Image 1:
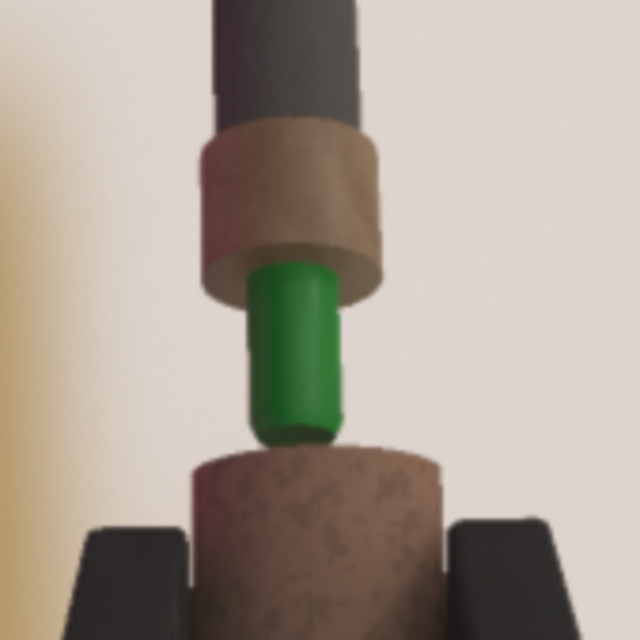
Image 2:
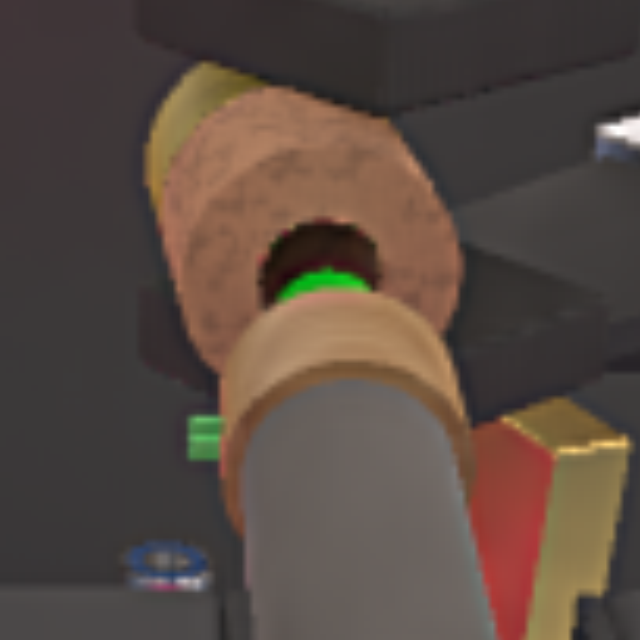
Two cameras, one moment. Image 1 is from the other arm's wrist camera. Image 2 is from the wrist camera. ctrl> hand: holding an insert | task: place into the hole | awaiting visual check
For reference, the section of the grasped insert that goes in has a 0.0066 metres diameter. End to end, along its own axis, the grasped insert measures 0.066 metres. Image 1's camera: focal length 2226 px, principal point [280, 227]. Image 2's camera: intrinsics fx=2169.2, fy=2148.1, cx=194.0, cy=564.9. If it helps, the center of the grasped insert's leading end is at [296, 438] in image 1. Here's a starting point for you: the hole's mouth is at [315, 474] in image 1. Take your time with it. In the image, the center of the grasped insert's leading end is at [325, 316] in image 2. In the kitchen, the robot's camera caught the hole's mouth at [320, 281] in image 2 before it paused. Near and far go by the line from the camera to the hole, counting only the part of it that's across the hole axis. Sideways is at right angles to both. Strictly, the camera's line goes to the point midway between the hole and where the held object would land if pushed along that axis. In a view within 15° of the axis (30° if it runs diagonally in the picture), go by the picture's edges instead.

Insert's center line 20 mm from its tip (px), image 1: [289, 177]
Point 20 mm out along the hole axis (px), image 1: [309, 199]
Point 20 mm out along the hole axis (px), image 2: [379, 416]
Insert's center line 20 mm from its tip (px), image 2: [346, 462]
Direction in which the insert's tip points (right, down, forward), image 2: [0.00, -0.48, 0.87]
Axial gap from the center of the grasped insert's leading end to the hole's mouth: 2.6 mm
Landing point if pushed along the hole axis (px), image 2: [319, 300]
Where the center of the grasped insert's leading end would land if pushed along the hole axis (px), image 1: [297, 474]
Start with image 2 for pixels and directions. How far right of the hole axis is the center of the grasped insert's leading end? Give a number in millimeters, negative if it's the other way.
-0.5
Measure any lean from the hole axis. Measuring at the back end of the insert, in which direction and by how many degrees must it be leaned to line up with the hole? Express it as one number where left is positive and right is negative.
-6°
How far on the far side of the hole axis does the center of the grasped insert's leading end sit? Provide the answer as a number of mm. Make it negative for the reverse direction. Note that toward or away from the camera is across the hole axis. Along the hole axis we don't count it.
1.2
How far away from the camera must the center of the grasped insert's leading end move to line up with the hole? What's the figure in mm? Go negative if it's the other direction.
-1.2
